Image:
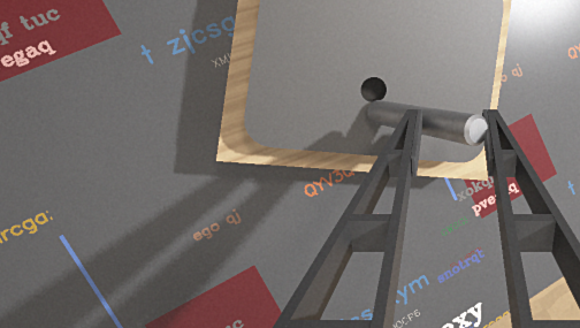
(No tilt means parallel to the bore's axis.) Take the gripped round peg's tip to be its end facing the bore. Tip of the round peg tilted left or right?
Left
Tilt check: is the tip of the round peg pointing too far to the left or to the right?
left
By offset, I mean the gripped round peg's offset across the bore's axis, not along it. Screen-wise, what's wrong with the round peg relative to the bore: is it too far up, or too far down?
It's too far down on the screen.
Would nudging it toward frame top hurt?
No
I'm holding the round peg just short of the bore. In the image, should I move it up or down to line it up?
up
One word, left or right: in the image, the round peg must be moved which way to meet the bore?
left
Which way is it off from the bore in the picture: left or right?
Right
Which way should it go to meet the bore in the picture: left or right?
Left
